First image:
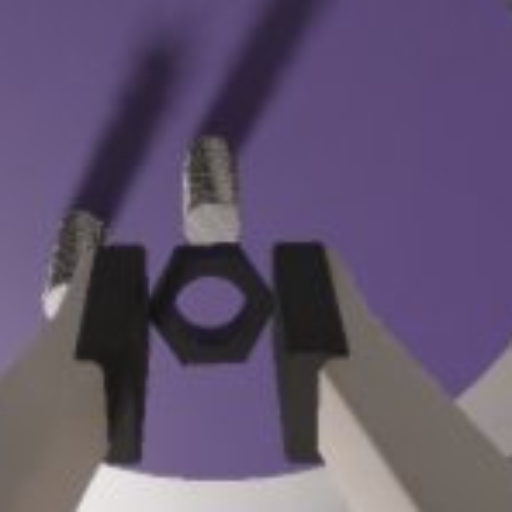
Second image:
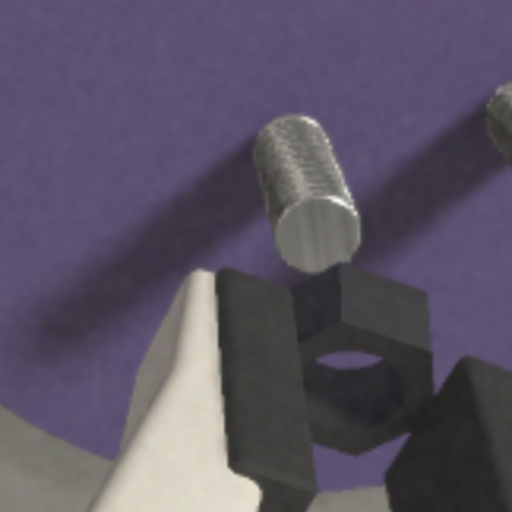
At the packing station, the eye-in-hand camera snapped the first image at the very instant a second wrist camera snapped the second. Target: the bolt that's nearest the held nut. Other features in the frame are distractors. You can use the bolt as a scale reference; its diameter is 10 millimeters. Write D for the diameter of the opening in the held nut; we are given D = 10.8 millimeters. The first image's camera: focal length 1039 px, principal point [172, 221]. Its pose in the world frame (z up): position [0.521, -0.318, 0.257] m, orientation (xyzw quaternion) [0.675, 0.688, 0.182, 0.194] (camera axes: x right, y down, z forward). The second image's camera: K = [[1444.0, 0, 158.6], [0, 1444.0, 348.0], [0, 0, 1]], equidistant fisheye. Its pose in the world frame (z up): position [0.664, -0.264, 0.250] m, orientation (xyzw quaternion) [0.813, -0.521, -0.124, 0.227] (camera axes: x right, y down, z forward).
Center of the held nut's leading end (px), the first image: [209, 293]
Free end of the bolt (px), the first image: [211, 226]
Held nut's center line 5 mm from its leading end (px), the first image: [210, 304]
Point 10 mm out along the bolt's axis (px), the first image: [212, 259]
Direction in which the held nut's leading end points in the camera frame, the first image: [0.02, -0.25, 0.97]
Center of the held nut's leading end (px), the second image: [348, 329]
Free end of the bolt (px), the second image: [318, 235]
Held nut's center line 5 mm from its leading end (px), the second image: [348, 366]
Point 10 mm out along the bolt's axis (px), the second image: [331, 277]
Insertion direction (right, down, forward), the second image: [-0.04, -0.50, 0.87]
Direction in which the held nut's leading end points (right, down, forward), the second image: [0.08, -0.70, 0.71]
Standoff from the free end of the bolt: 20.2 mm
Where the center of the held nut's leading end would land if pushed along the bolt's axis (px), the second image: [321, 240]
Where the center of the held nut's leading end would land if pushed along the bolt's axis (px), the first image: [208, 224]

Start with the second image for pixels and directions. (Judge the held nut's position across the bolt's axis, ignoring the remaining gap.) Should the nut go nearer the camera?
Yes

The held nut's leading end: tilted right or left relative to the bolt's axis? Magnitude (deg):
Right, 11 degrees

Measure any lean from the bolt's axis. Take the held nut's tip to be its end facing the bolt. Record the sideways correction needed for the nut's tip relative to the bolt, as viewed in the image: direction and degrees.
Left, 11°

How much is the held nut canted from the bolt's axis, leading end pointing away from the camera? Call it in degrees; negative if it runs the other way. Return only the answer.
-12

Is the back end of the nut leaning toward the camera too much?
No

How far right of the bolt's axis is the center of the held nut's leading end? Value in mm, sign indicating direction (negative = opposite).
0.1
